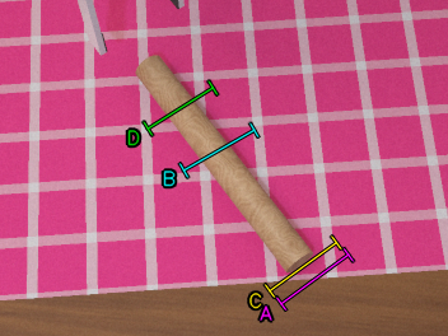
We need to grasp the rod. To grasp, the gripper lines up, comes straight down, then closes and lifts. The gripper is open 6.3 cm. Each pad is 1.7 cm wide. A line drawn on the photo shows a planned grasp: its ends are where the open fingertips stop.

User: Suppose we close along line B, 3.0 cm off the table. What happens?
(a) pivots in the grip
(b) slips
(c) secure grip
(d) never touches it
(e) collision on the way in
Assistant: d
